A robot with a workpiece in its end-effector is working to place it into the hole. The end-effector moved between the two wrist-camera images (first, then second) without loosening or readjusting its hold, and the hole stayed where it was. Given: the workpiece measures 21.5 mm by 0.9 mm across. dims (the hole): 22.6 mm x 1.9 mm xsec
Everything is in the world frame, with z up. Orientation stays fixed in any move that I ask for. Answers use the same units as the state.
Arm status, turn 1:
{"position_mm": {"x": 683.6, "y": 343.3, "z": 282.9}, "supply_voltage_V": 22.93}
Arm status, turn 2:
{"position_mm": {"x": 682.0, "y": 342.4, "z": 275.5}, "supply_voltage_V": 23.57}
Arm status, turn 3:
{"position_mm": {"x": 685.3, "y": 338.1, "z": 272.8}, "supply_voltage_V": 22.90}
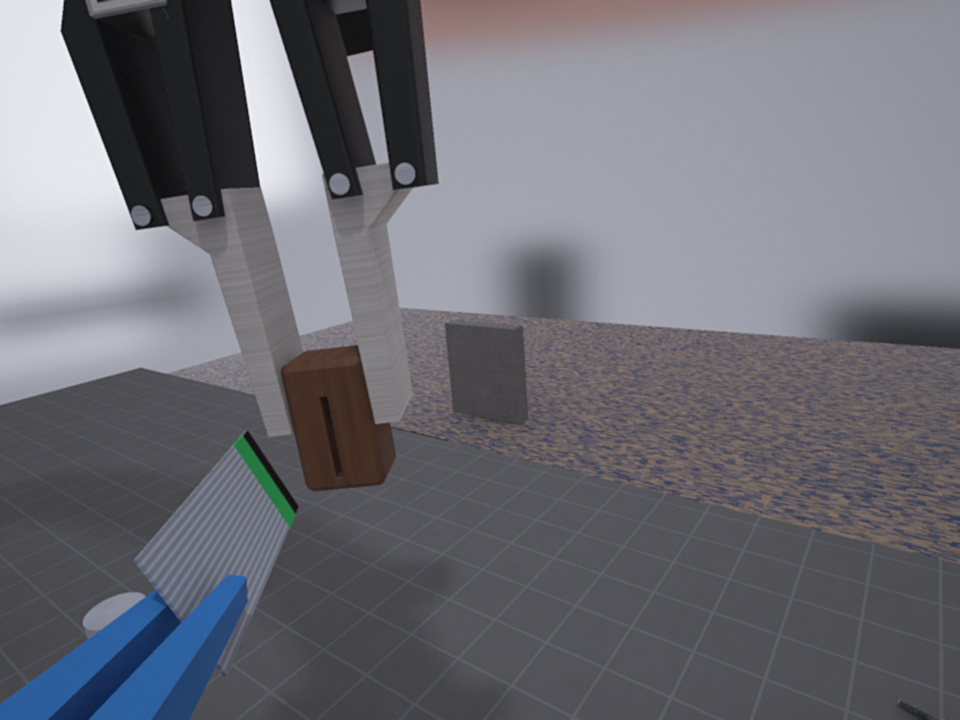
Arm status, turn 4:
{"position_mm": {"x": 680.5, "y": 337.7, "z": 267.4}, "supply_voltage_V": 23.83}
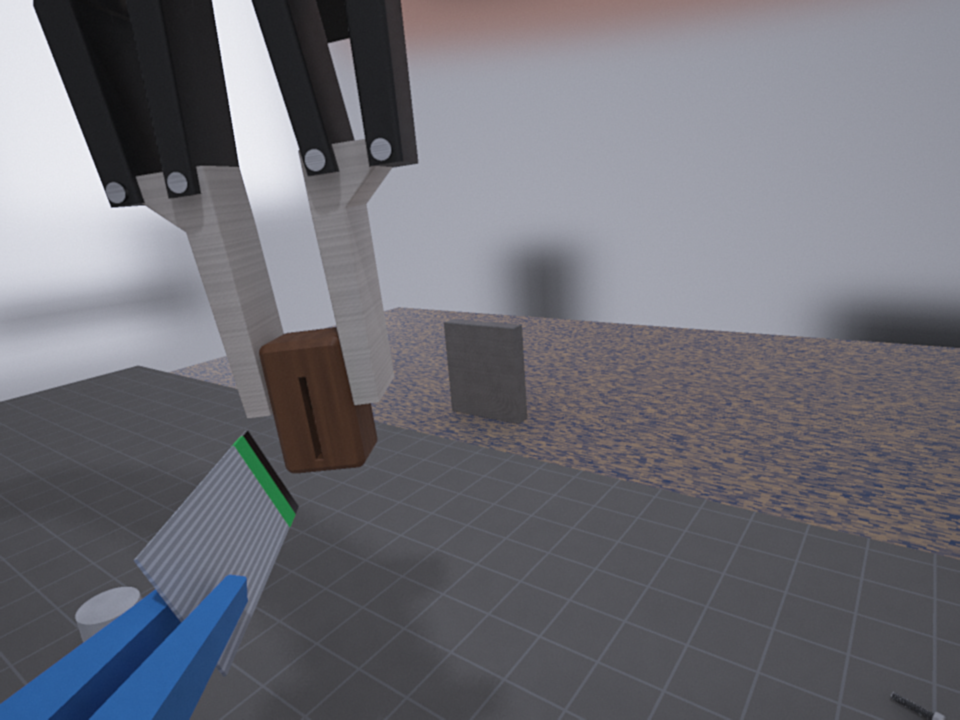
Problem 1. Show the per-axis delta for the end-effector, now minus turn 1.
{"x": -3.1, "y": -5.6, "z": -15.5}
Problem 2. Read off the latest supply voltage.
23.83 V
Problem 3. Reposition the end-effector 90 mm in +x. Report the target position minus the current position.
{"x": 90.0, "y": 0.0, "z": 0.0}
